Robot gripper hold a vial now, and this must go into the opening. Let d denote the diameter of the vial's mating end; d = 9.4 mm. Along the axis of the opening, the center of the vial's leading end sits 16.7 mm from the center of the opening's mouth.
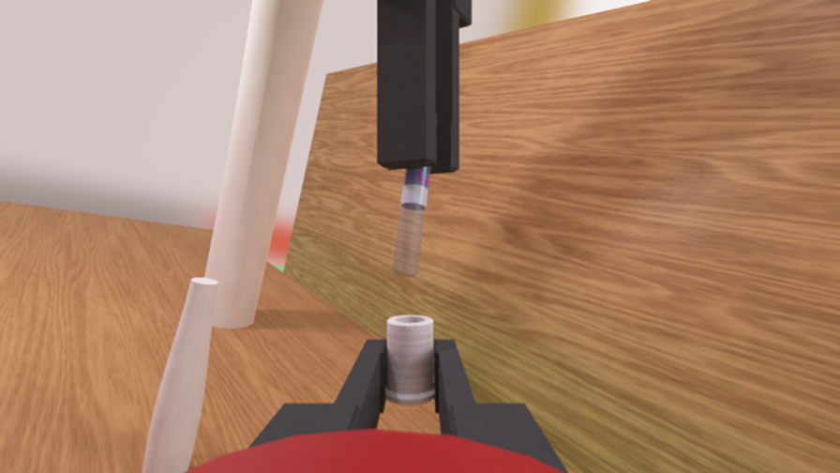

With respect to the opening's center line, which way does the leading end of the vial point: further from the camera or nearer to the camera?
Nearer
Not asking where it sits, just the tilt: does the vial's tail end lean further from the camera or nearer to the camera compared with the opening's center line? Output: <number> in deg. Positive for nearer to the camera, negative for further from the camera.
-14
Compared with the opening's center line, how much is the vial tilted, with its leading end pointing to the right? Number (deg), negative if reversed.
-7
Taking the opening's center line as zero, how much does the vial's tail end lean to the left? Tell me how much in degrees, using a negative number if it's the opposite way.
-7
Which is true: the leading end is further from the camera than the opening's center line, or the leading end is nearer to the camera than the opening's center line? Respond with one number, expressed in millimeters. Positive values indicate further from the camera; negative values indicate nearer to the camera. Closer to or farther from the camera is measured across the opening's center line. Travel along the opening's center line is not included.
-2.6
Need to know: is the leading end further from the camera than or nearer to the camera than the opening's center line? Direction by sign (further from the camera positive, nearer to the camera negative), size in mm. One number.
-2.6
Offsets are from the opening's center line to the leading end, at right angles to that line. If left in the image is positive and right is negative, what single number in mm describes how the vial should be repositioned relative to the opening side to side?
-2.0 mm
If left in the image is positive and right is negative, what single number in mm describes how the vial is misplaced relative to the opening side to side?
+2.0 mm
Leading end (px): [404, 275]
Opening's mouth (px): [410, 319]
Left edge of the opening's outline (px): [394, 319]
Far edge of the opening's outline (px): [410, 316]
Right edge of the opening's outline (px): [425, 319]
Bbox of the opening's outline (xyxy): [394, 316, 425, 323]
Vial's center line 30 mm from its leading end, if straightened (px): [404, 191]
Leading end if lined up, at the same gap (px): [410, 274]
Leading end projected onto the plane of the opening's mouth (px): [404, 321]
